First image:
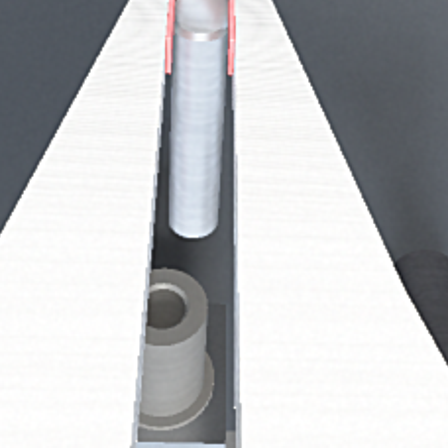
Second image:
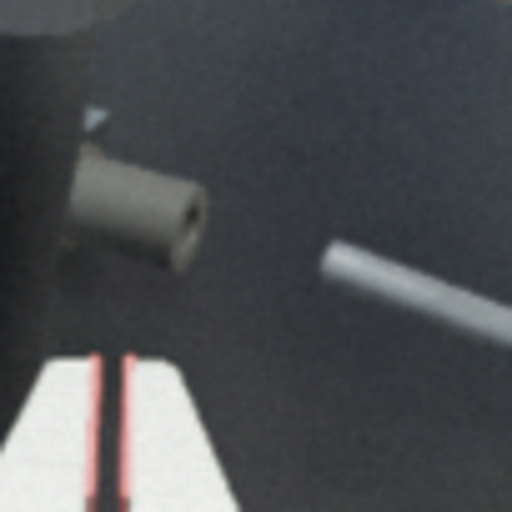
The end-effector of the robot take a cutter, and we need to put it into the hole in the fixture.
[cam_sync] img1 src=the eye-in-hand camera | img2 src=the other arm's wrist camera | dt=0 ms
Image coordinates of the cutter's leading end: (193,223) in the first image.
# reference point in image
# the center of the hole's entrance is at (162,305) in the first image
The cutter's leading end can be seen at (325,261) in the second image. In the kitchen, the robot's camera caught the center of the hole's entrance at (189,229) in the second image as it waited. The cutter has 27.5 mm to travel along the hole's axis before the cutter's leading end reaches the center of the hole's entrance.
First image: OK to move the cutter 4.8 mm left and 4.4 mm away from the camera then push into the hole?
Not yet. Swing the cutter's rear end 5° toward the camera, pivoting on its leading end. Then make that move, and guide it straight in.
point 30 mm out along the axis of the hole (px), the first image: (163,191)
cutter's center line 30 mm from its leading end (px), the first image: (199,68)
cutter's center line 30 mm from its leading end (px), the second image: (485,324)
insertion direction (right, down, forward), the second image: [-0.91, -0.30, 0.29]
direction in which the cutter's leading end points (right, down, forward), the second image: [-0.90, -0.37, 0.24]
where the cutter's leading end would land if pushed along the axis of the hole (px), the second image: (181,219)
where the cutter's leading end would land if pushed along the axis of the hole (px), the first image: (189,327)

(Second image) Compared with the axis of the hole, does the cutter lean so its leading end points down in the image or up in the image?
up

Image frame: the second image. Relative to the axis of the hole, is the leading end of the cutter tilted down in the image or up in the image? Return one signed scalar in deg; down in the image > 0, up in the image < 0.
-5
